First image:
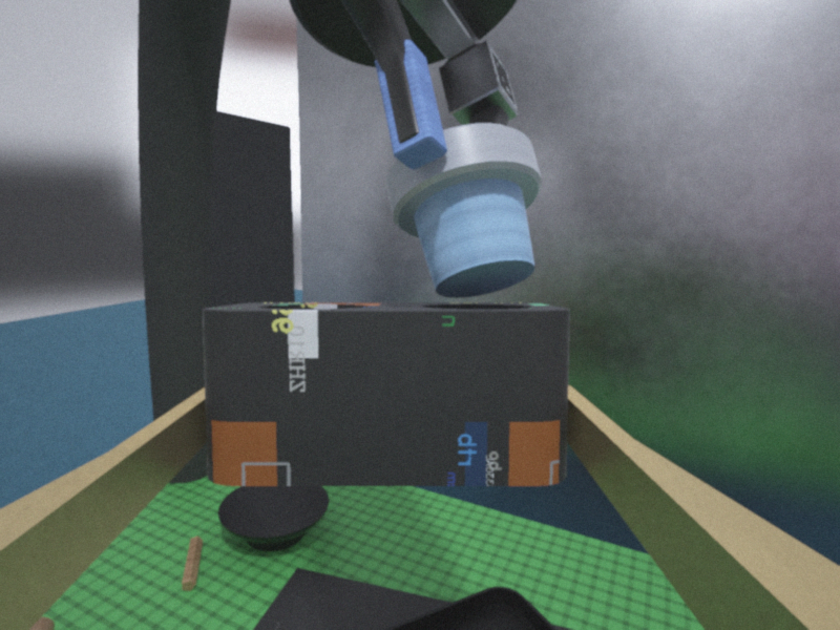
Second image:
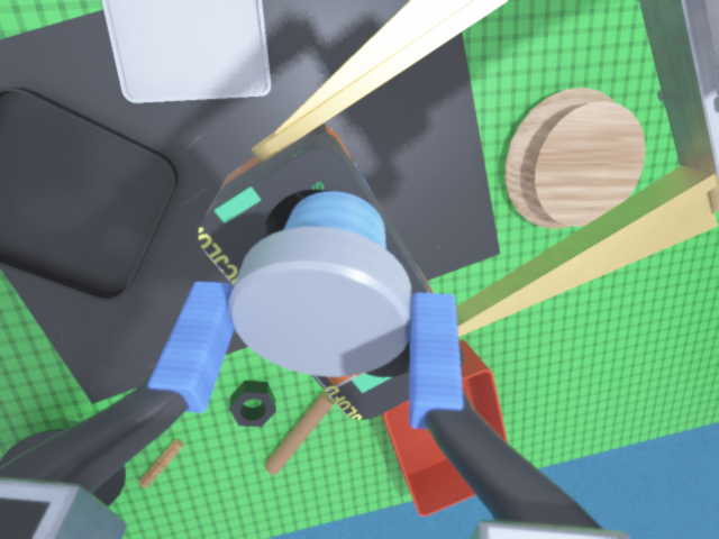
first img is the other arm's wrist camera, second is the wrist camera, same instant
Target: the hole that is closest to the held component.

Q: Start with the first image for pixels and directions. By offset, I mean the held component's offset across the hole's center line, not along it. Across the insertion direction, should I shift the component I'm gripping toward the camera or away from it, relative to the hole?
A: I should shift it away from the camera.

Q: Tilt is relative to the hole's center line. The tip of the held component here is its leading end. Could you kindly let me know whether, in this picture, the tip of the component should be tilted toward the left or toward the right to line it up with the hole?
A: The tip should be tilted toward the left.

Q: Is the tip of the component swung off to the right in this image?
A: Yes.

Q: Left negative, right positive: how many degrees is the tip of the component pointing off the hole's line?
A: 13°

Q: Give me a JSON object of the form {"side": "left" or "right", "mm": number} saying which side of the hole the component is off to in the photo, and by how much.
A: {"side": "right", "mm": 2}

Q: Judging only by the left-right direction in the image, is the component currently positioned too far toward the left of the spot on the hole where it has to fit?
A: No

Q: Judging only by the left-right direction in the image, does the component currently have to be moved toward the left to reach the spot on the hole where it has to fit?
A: Yes

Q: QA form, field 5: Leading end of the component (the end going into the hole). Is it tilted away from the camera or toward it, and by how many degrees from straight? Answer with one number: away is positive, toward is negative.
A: -18°

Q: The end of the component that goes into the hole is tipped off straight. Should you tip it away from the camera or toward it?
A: away
